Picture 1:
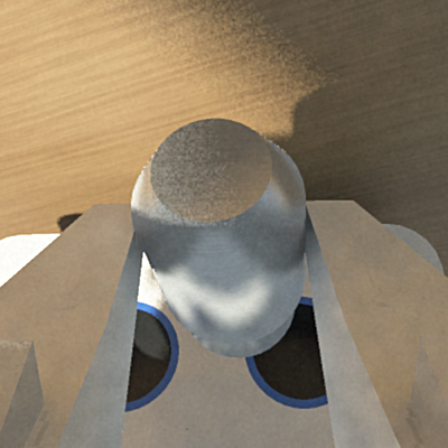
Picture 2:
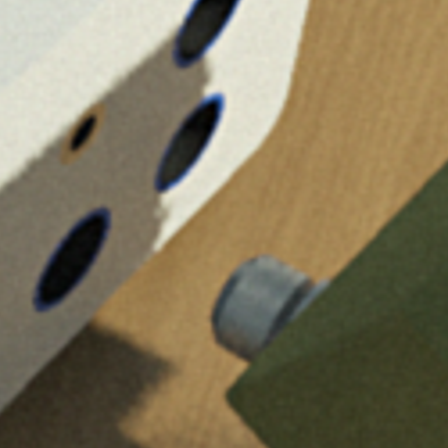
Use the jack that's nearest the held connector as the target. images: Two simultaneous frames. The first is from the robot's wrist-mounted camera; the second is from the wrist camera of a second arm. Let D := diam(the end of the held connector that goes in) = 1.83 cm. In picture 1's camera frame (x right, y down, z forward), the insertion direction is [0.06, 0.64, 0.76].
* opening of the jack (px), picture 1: (300, 349)
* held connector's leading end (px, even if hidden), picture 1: (239, 306)
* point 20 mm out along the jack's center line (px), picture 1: (305, 307)
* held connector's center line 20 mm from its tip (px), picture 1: (228, 253)
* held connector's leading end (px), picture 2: (230, 292)
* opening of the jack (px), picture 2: (72, 260)
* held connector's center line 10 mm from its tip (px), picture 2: (279, 320)
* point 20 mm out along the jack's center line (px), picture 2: (162, 321)
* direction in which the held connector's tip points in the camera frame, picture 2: [-0.81, -0.48, 0.33]
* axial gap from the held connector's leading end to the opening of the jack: 25.9 mm
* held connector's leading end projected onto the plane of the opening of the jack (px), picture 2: (113, 214)
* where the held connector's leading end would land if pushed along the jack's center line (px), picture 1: (242, 360)
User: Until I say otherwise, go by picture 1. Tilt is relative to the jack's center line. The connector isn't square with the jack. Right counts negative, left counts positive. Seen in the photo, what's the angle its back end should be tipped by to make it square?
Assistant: -3°
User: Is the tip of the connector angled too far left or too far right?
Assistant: Too far right
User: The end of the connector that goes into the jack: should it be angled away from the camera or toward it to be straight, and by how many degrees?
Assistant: Toward the camera, 3°
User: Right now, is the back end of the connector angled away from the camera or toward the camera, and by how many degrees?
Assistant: Toward the camera, 3 degrees
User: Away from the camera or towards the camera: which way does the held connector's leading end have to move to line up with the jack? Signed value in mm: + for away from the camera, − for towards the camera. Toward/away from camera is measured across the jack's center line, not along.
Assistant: 3.0
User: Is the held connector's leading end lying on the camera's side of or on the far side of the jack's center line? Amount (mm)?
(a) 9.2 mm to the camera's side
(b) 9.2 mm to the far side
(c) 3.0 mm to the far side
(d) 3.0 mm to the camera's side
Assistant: d
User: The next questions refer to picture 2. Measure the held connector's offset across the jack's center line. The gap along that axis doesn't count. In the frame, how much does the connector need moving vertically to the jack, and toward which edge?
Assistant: 10.8 mm, toward the bottom edge
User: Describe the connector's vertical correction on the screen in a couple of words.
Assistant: Move it down
